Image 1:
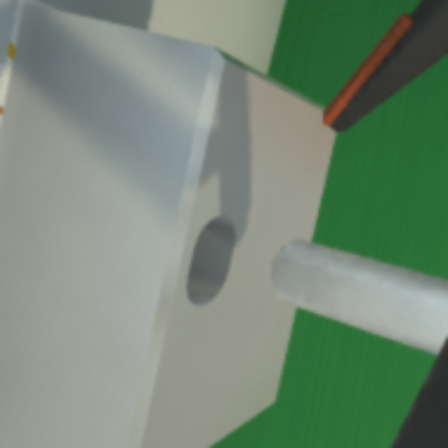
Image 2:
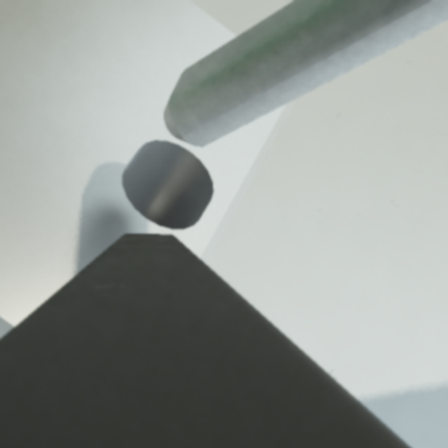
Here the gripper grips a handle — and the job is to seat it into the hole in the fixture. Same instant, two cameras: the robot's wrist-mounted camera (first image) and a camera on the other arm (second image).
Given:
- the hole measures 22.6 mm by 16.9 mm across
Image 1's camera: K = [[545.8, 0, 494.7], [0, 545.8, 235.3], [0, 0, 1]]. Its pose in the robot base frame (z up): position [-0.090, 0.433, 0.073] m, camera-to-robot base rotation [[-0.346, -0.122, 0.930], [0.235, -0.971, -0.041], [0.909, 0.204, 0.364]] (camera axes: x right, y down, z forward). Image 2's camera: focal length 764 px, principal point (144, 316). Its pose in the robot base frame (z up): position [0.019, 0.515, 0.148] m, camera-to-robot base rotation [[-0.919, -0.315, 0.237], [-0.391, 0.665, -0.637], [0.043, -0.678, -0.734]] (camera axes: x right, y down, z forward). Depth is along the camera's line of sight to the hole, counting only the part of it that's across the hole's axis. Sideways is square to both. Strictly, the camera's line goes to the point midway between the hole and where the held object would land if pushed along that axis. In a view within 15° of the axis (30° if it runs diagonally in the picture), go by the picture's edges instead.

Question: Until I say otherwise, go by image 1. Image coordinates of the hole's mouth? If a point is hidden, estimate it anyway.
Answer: (212, 260)

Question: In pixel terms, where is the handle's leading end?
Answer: (281, 267)

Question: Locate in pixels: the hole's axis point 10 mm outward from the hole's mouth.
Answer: (251, 270)

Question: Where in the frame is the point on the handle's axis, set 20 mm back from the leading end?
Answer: (343, 286)

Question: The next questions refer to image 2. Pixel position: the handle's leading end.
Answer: (179, 116)

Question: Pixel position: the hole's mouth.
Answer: (169, 183)

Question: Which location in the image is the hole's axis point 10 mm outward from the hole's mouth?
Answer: (195, 148)

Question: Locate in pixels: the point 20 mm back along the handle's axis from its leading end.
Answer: (272, 62)

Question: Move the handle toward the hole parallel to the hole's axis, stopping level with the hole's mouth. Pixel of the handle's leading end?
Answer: (142, 170)

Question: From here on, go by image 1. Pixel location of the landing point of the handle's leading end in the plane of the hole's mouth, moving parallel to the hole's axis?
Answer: (226, 253)

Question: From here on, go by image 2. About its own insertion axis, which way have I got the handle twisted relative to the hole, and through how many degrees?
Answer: Counterclockwise, through 7 degrees.

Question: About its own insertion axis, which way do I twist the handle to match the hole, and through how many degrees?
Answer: Clockwise, through 7 degrees.

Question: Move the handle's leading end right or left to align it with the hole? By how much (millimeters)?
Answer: 5.4 mm right

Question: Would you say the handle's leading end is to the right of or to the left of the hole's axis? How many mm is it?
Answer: 5.4 mm left

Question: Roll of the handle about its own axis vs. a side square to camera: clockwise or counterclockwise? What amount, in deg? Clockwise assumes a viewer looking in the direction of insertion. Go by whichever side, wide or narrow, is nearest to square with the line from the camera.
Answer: 22° counterclockwise

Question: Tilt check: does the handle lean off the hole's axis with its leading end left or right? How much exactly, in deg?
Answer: 21° left

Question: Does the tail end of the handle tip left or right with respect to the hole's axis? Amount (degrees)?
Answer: 21° right

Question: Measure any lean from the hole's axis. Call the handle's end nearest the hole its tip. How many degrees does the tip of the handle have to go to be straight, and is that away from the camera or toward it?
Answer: 2°, toward the camera

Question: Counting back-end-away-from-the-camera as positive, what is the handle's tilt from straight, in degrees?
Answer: -2 degrees

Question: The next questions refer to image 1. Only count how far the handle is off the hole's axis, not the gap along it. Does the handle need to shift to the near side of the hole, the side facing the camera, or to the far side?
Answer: near

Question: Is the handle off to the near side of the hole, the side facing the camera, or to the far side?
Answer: far
